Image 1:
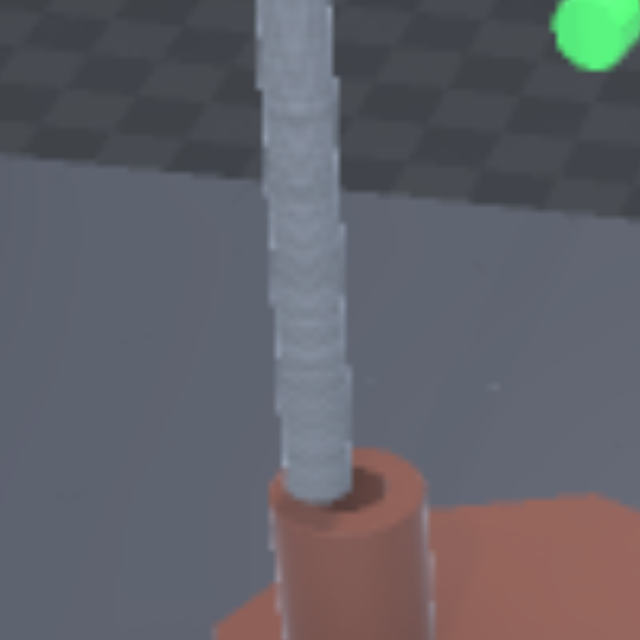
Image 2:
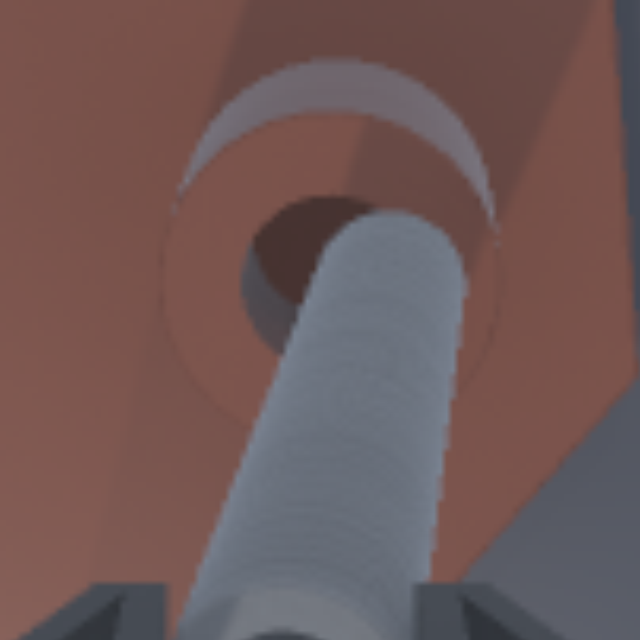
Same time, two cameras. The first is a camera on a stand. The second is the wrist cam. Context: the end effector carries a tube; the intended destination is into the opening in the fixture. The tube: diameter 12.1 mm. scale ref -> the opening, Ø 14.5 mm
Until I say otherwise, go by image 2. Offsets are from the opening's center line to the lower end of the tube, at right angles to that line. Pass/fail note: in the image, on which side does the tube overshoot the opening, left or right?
Right
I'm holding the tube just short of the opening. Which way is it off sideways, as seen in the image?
Right.
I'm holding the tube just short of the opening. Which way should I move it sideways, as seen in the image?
Left.
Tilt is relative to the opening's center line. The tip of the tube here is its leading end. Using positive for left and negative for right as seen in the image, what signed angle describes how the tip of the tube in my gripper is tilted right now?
-2°
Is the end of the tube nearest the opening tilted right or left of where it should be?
right
